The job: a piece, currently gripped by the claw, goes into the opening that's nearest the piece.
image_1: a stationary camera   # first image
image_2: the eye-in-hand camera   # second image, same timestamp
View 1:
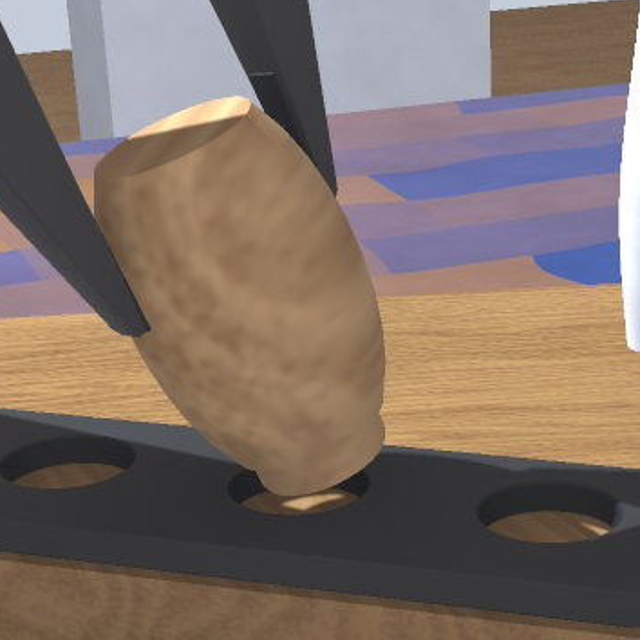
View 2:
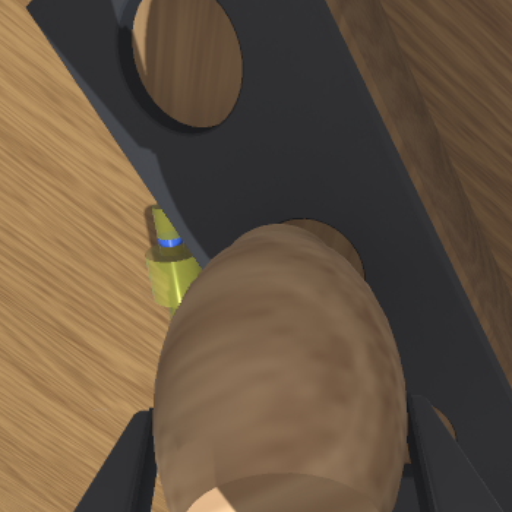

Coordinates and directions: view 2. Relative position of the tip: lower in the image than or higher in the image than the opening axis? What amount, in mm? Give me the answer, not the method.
Higher, 1.9 mm
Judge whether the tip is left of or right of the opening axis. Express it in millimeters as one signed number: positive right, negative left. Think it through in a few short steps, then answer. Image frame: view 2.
Tip at x=279, y=275, opening at x=307, y=277
Gap along the axis ≈ 4.4 mm
Pushed straight in, it lands at x=285, y=266
Its miss has a component of 21.8 px left
Scale that way ≈ 4.3 px/mm
Offset = 21.8 / 4.3 = 5.1 mm
=> -5.1
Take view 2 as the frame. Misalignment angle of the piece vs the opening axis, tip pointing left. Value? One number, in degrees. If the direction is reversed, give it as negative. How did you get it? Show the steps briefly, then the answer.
Tip at x=279, y=275
50 mm back along its center line: x=281, y=448
If it were straight, that would be at x=179, y=404
The difference has a component of 92.7 px right
At about 5.86 px/mm, that's 92.7 / 5.86 = 15.8 mm
Its tail end leans asin(15.8 / 50) = 18° that way, so its tip points left
=> 18
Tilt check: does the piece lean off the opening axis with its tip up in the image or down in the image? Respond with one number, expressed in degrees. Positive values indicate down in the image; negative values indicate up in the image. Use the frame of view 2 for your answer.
-9
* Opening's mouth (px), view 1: x=298, y=484
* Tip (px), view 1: x=325, y=458
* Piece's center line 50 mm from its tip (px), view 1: x=213, y=224
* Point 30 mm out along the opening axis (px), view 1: x=290, y=333
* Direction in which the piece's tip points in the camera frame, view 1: [0.37, 0.80, 0.47]
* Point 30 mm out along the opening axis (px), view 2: x=261, y=343
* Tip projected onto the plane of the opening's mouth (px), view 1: x=326, y=479
